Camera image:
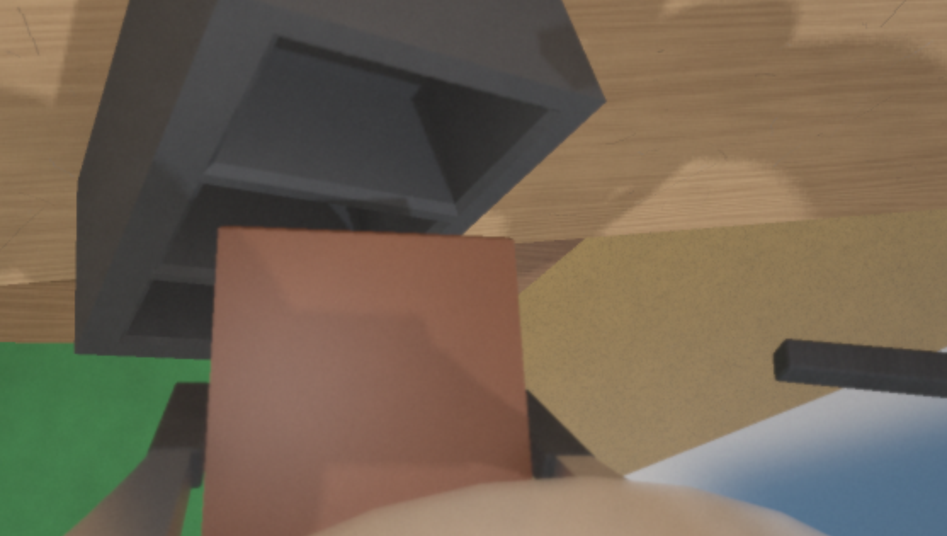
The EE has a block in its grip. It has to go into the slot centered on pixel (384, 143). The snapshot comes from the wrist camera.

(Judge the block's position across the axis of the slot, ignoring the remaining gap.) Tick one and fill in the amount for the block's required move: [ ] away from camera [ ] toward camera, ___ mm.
Toward camera, 14.2 mm

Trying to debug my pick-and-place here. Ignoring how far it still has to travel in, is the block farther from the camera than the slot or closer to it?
Farther

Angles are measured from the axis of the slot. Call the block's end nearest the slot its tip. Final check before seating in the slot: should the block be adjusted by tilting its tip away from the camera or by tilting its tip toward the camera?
It should be adjusted by tilting its tip 9° away from the camera.

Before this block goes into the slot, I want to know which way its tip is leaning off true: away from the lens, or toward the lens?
Toward the lens

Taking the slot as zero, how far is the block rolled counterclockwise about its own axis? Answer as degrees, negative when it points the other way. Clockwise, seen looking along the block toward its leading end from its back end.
22

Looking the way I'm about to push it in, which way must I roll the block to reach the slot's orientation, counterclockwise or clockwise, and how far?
Clockwise, 22°.

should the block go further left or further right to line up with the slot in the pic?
further right

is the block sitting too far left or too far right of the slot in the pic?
too far left

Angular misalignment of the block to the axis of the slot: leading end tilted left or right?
right

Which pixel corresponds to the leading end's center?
[358, 256]

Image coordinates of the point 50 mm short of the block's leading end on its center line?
[360, 496]

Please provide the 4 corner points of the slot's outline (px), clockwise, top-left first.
[279, 45], [552, 116], [456, 210], [214, 169]

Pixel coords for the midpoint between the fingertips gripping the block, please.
[354, 401]

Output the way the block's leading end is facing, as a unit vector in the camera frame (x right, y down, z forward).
[0.01, -0.95, 0.30]

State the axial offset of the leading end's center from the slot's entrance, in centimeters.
1.73 cm

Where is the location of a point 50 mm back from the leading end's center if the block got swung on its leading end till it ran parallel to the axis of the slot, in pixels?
[404, 487]

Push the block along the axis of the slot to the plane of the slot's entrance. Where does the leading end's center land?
[345, 192]
